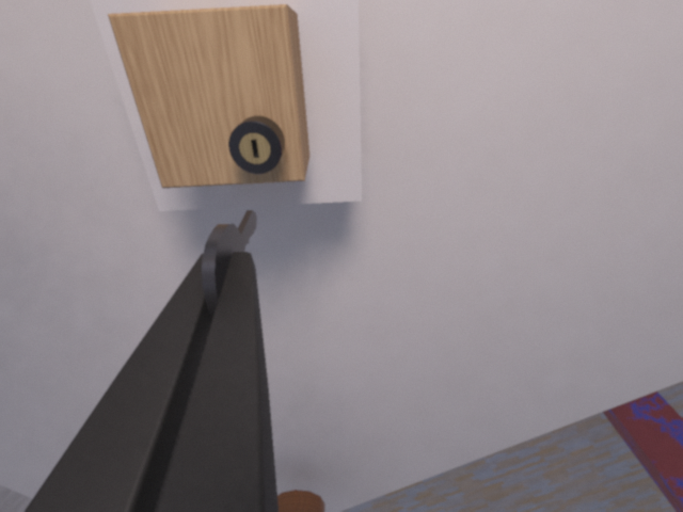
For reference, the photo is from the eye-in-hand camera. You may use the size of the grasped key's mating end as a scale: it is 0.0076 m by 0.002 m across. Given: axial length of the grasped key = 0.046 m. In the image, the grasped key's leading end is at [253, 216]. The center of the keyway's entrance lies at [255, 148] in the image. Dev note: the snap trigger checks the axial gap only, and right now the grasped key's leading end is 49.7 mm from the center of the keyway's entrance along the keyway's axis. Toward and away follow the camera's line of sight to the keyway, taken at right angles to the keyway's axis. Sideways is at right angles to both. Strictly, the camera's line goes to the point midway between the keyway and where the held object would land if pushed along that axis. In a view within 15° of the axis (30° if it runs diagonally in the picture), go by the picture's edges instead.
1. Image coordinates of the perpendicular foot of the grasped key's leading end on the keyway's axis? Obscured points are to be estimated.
[226, 186]
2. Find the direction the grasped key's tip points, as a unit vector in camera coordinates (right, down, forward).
[0.00, -0.55, 0.83]
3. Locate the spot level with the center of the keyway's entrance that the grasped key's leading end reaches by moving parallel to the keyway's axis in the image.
[274, 172]
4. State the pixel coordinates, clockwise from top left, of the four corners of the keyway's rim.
[250, 139], [256, 139], [259, 157], [253, 158]
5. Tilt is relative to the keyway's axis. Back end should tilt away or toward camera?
toward
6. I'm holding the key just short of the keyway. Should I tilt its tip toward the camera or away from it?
Away from the camera.
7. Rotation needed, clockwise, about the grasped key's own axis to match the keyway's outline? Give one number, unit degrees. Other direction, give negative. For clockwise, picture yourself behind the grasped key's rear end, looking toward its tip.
-1.1
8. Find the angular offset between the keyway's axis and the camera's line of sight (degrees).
18.0°
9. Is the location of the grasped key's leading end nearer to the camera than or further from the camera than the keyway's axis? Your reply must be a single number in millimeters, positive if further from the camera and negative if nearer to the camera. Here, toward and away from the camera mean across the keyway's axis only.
4.5
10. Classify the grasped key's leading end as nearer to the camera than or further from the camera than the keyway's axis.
Further
